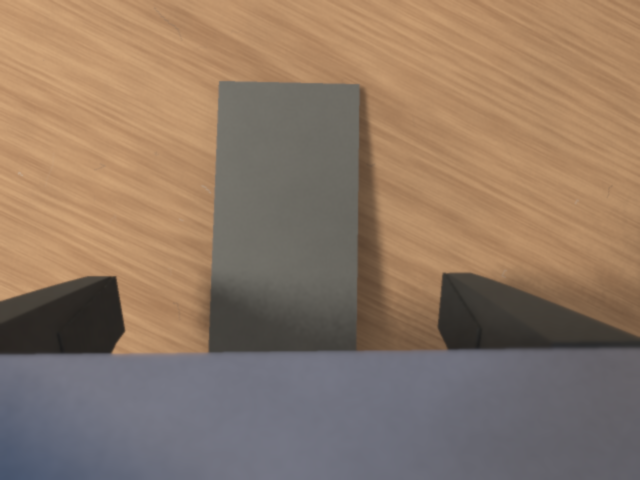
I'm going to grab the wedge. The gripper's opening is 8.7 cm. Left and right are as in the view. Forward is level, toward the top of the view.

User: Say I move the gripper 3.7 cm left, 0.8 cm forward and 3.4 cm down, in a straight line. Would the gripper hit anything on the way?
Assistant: Yes

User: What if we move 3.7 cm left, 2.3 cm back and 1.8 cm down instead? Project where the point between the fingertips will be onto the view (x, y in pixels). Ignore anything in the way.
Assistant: [167, 361]

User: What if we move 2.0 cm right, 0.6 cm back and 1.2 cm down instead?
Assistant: [349, 314]
